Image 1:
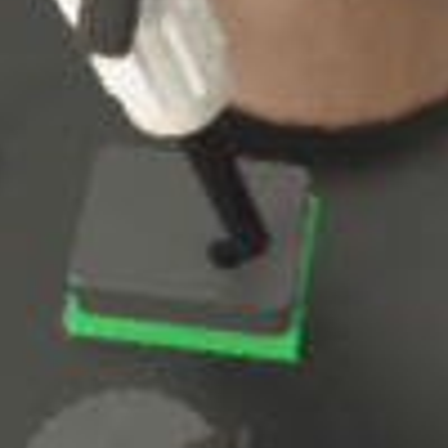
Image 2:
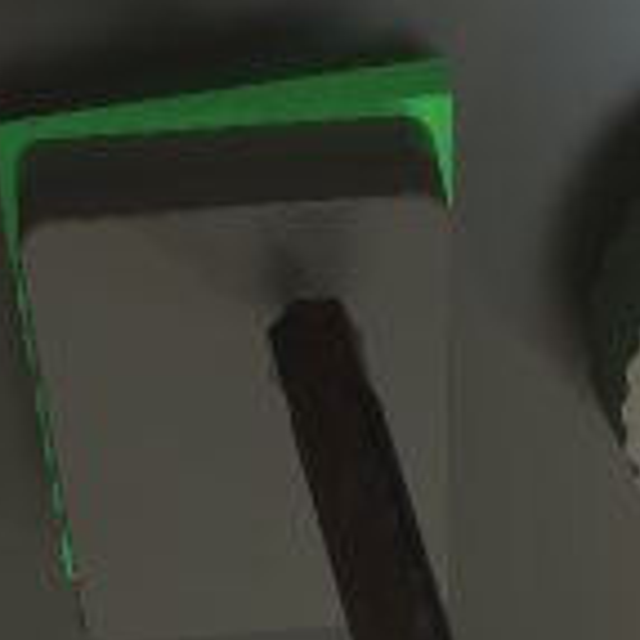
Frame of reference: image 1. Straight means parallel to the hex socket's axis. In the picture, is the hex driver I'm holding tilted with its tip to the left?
No
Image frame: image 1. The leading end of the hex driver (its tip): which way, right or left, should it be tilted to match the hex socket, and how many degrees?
Left, 14°
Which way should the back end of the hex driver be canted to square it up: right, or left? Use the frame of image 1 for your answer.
It should be canted right.
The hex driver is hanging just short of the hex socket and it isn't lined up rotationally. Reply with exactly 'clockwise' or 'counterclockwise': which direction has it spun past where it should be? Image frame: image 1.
counterclockwise
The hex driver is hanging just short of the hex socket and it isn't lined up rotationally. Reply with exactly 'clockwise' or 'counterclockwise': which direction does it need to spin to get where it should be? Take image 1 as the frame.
clockwise
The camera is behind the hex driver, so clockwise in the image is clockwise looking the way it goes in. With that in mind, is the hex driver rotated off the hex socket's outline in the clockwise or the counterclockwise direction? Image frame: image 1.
It's rotated off in the counterclockwise direction.
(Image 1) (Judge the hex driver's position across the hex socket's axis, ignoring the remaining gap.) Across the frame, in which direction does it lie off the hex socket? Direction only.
right
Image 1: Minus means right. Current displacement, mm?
-5 mm
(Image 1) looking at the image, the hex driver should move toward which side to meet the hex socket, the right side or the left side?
the left side
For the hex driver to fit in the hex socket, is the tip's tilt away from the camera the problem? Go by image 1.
Yes
